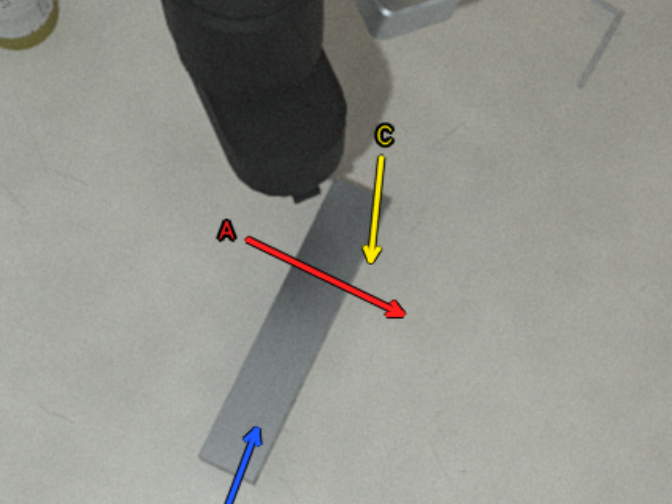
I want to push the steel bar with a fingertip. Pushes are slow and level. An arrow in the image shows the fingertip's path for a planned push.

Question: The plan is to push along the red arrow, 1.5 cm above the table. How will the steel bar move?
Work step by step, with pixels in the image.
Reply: The push goes from (248, 239) to (401, 314).
In the image, it goes mostly right.
The center of mass is at (295, 330).
The push's line passes above the center of mass.
Pushing right, above the center of mass, turns it clockwise.
Answer: It slides, and turns clockwise by about 45° (seen from above).
